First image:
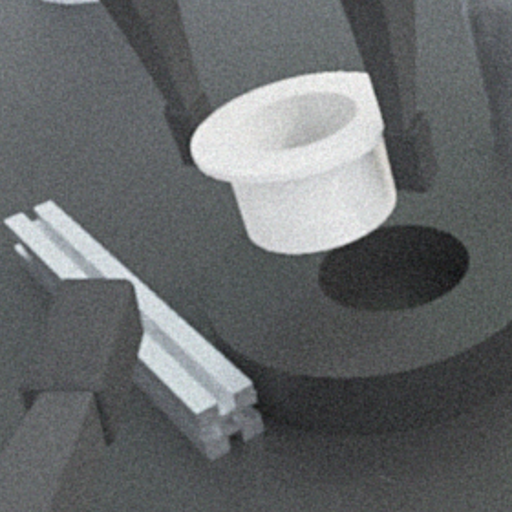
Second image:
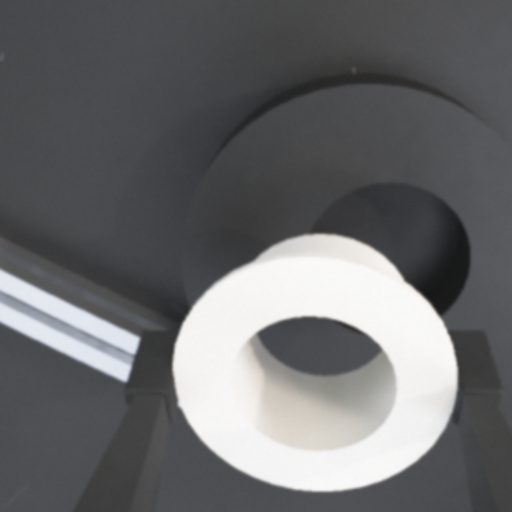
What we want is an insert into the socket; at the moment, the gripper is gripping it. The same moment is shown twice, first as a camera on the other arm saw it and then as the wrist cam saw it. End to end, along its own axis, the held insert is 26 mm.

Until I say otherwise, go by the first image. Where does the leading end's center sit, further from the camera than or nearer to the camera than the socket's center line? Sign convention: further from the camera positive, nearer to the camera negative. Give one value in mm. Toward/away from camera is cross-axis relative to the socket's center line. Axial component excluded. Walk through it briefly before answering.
The first image: leading end at (321, 210), socket at (393, 266)
The second image: leading end at (322, 317), socket at (388, 263)
Let g be the gap along the axis, d the offset away from the first image's camera, and s the offset to the right in the first image
s ≈ -15.8 mm
In the first image it looks 16.7 mm out along the axis: 0.83 g + 0.55 d + 0.02 s = 16.7
In the second image it looks 7.8 mm out along the axis: 0.42 g - 0.87 d - 0.24 s = 7.8
Solving: g = 17.8 mm, d = 4.0 mm
Answer: 4.0
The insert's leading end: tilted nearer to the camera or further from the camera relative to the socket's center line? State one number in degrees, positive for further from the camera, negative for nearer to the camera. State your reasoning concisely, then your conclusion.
If it were straight, the insert would be seen about 60° from end-on
It's seen about 61° from end-on
Its rear end leans 61 - 60 = 1° further from the camera, so its leading end points nearer to the camera
Answer: -1
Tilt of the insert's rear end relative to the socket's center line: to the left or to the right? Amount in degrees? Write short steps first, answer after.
Leading end at (321, 210)
20 mm back along its center line: (301, 140)
If it were straight, that would be at (307, 140)
The difference has a component of 6.1 px to the left
At about 4.12 px/mm, that's 6.1 / 4.12 = 1.5 mm
Its rear end leans asin(1.5 / 20) = 4° that way, so its leading end points to the right
Answer: 4° left
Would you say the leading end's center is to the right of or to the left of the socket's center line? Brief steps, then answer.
Leading end at (321, 210), socket at (393, 266)
Gap along the axis ≈ 17.8 mm
Pushed straight in, it lands at (332, 268)
Its miss has a component of 60.6 px to the left
Scale that way ≈ 3.84 px/mm
Offset = 60.6 / 3.84 = 15.8 mm
Answer: Left
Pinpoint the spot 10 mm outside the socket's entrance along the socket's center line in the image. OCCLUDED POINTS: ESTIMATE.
(388, 233)
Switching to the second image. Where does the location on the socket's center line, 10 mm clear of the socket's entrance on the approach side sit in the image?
(392, 282)
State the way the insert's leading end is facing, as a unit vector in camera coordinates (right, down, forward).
[0.08, -0.51, 0.85]
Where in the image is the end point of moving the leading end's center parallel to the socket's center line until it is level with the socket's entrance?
(321, 281)
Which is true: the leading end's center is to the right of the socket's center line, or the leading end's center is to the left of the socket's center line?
Left
